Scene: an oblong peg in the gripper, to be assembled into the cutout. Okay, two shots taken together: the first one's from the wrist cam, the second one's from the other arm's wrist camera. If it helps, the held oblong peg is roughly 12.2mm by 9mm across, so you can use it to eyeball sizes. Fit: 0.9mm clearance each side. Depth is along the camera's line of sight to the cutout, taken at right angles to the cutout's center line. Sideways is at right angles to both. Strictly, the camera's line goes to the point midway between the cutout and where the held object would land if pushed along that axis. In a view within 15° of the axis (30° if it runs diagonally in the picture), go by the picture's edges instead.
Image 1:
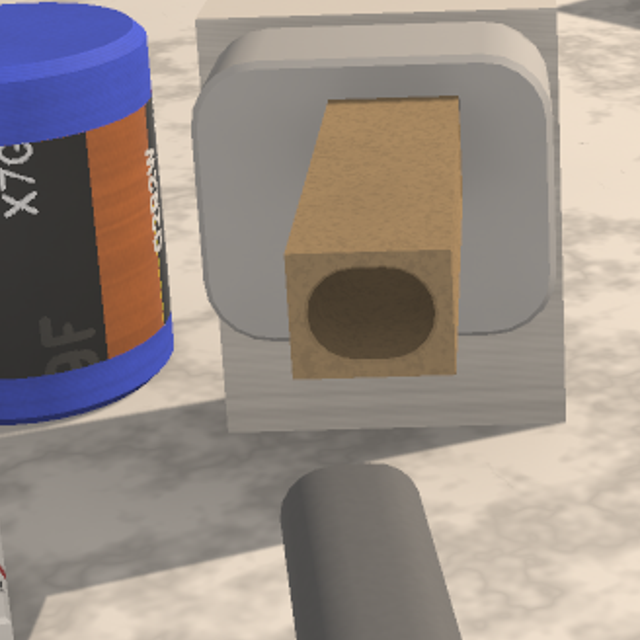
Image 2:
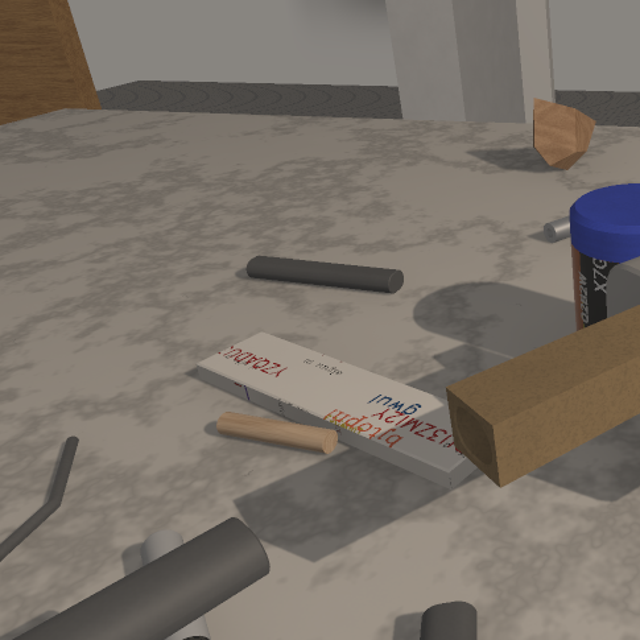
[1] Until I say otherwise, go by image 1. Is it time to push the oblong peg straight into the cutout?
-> Not yet. Swing the oblong peg's back end 10° left and 3° to the far side, pivoting on its leading end. Move the oblong peg 1 mm left. Then guide it straight in.
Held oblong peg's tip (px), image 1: x=350, y=510
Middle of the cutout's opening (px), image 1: x=370, y=315
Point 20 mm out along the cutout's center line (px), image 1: x=358, y=397
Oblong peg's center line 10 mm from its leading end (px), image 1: x=363, y=570
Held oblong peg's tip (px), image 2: x=251, y=544
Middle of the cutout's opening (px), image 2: x=472, y=436
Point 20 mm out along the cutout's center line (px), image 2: x=377, y=482
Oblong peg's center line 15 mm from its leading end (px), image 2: x=154, y=602
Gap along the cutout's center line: 42 mm
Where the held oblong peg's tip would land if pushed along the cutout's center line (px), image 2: x=474, y=437
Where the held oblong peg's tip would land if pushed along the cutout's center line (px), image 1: x=378, y=312
